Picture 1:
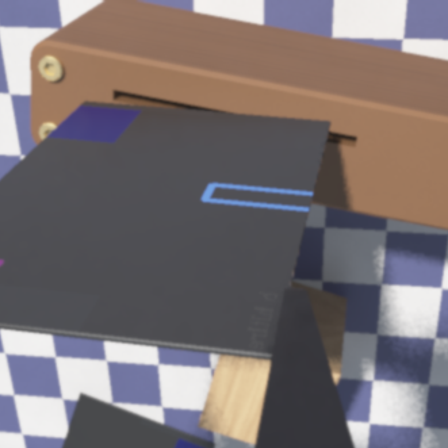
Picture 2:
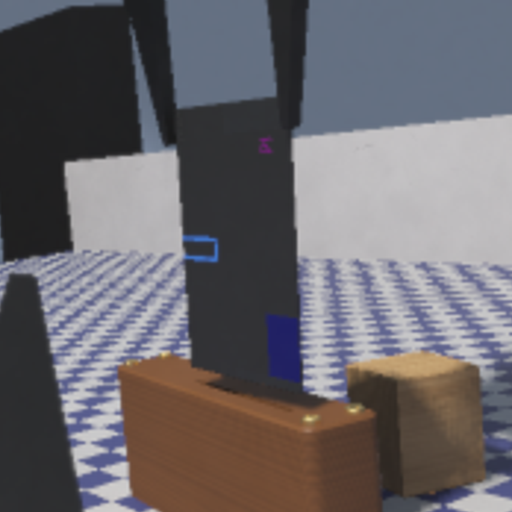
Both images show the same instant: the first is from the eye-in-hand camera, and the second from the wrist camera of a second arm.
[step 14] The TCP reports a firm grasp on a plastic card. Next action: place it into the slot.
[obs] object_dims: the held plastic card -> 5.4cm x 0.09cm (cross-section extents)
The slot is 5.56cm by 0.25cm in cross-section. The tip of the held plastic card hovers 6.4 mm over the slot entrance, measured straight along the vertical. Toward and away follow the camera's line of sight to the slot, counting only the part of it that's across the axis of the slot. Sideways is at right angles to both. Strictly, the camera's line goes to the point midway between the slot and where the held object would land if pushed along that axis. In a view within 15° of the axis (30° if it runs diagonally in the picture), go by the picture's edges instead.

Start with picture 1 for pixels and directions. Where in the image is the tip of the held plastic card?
[206, 112]
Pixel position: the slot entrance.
[234, 118]
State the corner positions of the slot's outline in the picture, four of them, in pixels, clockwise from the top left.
[113, 89], [357, 136], [355, 147], [112, 100]
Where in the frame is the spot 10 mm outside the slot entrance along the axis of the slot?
[226, 133]
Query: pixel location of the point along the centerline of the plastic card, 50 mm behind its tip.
[140, 212]
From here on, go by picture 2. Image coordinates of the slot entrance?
[241, 394]
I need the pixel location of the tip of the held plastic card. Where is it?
[243, 379]
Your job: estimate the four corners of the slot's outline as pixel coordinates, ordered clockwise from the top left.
[195, 381], [201, 380], [296, 410], [289, 411]
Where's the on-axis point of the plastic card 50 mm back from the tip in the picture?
[234, 221]
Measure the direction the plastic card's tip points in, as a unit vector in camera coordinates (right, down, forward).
[0.09, 0.98, 0.17]
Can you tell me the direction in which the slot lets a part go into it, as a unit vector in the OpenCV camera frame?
[0.12, 0.98, 0.16]
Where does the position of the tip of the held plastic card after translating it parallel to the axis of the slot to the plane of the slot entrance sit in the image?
[244, 399]
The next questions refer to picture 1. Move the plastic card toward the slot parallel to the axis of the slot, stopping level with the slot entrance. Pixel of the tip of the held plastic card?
[211, 103]
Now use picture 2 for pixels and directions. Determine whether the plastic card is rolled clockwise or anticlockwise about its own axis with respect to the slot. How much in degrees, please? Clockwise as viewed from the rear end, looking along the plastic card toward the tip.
Anticlockwise, 7°
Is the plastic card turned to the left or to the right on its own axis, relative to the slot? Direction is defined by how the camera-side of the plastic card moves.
Right
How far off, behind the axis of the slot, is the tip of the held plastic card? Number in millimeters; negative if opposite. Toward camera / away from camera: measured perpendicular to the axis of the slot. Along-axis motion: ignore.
-5.9
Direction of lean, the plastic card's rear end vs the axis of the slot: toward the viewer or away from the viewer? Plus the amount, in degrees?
0°
